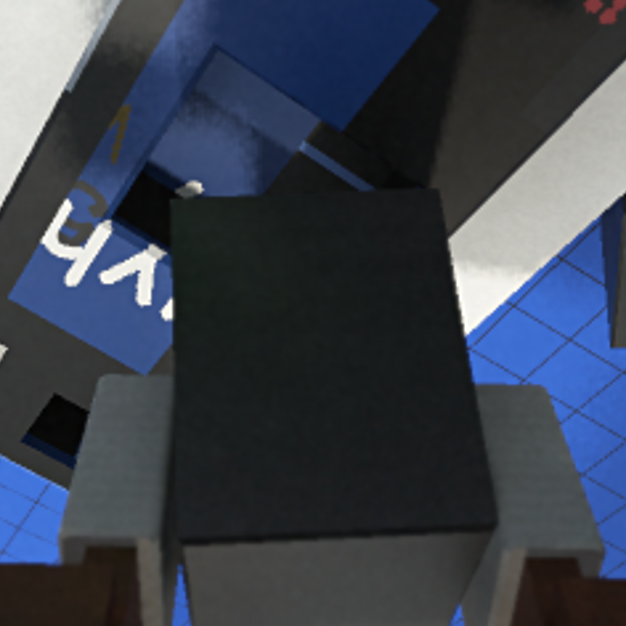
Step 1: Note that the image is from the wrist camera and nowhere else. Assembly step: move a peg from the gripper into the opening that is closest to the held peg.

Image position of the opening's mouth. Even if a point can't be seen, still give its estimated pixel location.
[257, 208]
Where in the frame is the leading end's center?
[299, 272]
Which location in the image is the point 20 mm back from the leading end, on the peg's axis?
[313, 417]
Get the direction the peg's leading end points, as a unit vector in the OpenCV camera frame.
[-0.05, -0.87, 0.49]
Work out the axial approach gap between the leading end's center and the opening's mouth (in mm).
12
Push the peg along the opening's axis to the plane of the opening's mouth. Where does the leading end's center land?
[313, 216]
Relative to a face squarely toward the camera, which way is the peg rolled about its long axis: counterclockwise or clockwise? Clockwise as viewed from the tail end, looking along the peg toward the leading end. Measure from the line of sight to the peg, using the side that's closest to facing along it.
clockwise
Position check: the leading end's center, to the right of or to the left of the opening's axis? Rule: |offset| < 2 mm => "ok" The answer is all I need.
right
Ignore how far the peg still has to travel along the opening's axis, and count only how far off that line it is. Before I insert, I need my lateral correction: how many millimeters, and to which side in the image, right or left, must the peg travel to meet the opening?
7 mm, left
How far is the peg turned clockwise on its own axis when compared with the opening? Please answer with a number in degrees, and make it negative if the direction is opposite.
-31
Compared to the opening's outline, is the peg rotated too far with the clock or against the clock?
against
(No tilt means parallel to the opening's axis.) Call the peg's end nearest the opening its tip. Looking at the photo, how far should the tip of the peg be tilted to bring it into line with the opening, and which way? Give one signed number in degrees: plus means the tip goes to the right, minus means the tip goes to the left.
16°
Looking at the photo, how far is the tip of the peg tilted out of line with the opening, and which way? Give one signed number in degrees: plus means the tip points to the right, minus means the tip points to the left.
-16°
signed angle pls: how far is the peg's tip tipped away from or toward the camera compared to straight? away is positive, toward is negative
-12°
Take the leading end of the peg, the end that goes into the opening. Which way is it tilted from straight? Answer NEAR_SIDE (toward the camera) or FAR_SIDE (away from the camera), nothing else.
NEAR_SIDE
